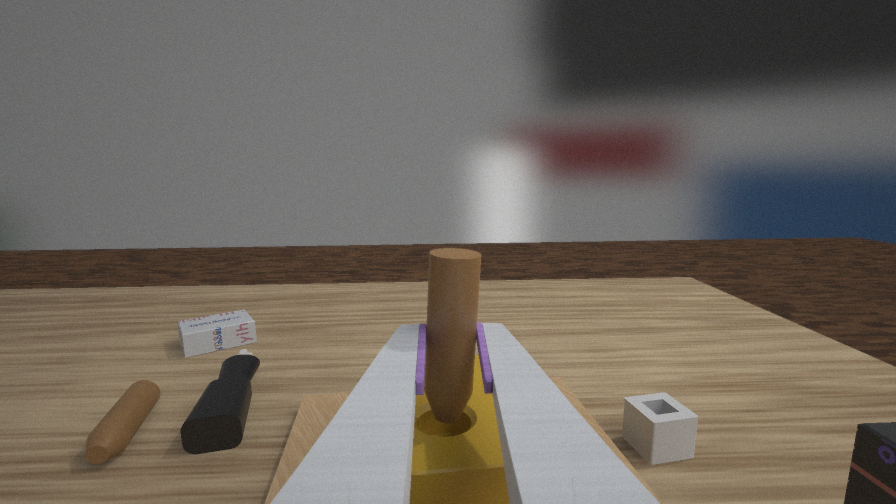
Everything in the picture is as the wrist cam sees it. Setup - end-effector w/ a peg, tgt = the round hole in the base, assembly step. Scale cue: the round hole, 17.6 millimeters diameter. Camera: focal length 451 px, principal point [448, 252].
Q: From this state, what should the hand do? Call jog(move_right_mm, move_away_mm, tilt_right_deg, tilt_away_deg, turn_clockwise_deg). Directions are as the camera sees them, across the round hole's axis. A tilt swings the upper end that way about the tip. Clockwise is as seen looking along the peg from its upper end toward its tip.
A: jog(-0.9, 1.5, -3, 1, 0)
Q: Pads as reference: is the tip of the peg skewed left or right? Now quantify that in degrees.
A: 3.3° left
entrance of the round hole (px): [444, 417]
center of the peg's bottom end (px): [446, 415]
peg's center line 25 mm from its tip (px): [450, 341]
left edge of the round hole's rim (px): [416, 417]
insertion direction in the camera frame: [0.01, 0.98, 0.19]
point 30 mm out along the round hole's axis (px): [442, 328]
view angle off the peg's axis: 58.2°
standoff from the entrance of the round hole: 1.4 mm
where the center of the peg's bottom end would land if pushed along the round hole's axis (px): [447, 419]
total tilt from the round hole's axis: 3.4°
